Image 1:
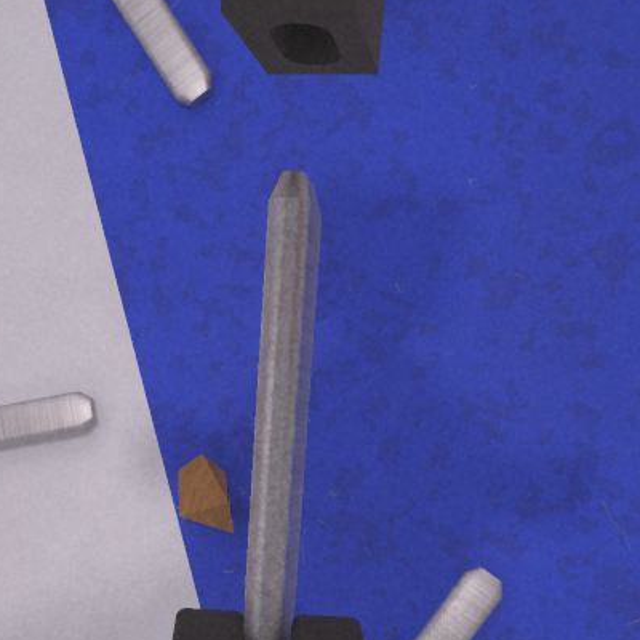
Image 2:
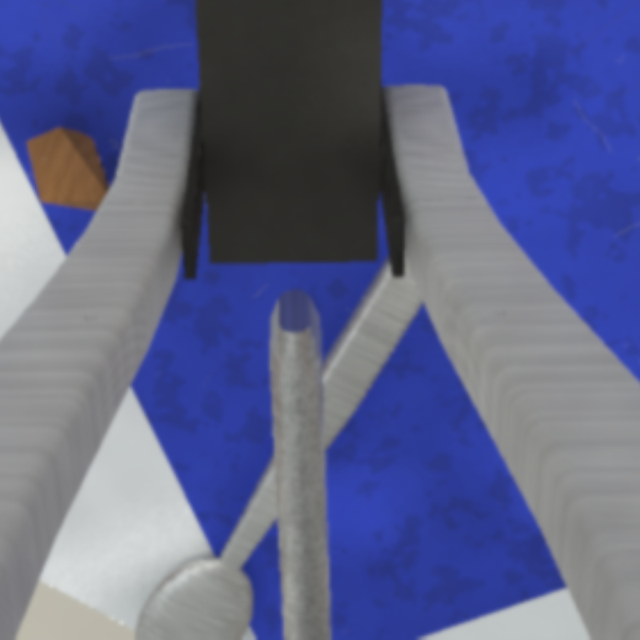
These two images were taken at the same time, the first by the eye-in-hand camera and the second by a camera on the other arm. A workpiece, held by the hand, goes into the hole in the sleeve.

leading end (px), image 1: [298, 179]
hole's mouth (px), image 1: [306, 45]
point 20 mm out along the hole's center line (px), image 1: [295, 209]
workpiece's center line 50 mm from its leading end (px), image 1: [274, 546]
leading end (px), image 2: [294, 310]
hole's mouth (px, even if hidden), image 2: [292, 190]
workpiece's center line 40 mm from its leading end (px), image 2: [305, 586]
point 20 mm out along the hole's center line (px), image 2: [294, 338]
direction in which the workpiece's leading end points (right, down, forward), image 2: [-0.05, -0.93, -0.36]
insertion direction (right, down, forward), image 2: [-0.03, -0.89, -0.45]
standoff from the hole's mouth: 16.2 mm
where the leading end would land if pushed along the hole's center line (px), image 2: [292, 189]
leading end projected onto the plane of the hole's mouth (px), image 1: [306, 46]
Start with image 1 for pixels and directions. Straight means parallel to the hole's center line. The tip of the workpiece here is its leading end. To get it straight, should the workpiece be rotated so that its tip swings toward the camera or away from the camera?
Toward the camera
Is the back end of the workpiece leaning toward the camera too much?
Yes
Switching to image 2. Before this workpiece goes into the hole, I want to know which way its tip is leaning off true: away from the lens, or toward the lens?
Away from the lens
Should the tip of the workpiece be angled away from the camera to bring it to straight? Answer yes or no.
no
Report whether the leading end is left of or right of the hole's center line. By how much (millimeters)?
0.0 mm
